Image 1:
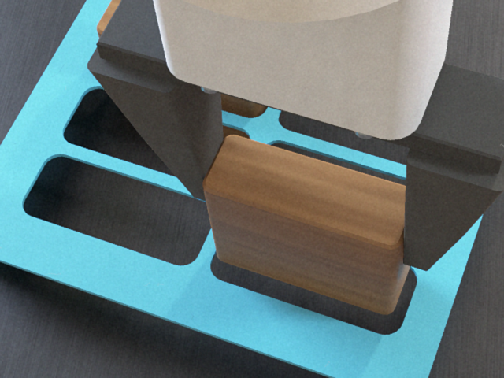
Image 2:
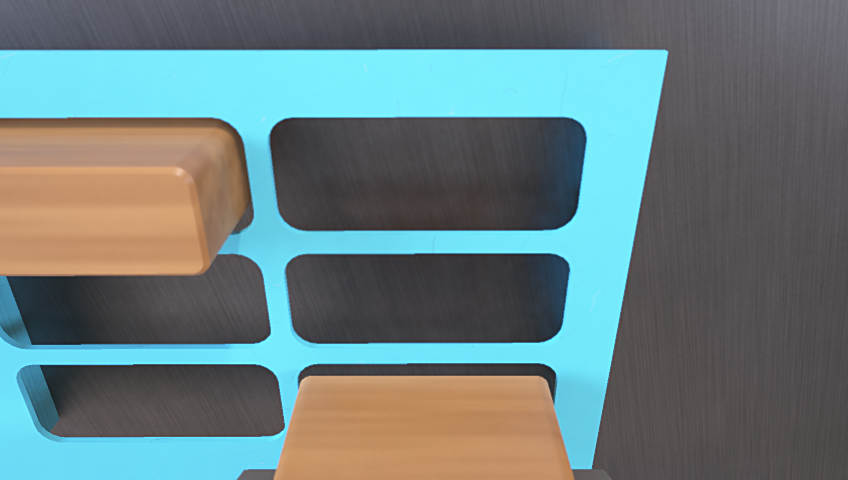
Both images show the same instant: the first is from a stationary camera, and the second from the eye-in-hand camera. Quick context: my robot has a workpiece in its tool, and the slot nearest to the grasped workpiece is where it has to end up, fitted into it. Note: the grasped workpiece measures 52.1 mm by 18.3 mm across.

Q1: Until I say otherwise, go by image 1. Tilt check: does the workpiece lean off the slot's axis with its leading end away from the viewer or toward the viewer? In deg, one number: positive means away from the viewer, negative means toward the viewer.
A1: -0.1
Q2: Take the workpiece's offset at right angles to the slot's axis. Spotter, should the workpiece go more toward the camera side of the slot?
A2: Yes
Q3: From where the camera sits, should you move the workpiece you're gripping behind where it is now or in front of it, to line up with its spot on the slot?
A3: In front
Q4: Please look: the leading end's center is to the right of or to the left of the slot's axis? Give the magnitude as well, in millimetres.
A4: 0.0 mm
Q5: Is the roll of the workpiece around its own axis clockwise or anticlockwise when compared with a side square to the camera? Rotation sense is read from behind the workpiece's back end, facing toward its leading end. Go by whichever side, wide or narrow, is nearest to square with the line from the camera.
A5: Clockwise
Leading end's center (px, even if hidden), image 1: [312, 260]
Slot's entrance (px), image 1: [312, 271]
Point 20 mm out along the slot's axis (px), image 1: [311, 238]
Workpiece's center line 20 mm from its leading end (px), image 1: [310, 226]
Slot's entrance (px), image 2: [427, 403]
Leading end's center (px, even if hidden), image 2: [424, 406]
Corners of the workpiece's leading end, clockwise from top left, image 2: [303, 376], [544, 376], [537, 434], [310, 434]
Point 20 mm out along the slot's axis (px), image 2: [428, 477]
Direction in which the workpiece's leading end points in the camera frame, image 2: [0.00, -0.46, 0.89]
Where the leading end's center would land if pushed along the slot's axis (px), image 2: [423, 397]
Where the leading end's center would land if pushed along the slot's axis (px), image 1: [312, 265]
